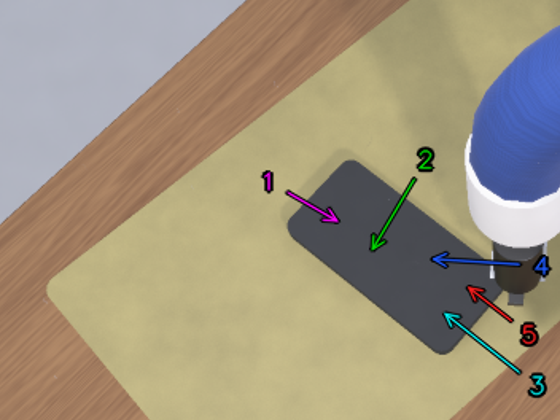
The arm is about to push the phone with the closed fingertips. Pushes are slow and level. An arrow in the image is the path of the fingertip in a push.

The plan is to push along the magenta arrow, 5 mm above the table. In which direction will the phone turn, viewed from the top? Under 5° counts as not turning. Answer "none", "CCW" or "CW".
none

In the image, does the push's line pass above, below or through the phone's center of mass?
Through it

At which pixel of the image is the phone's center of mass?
(395, 254)
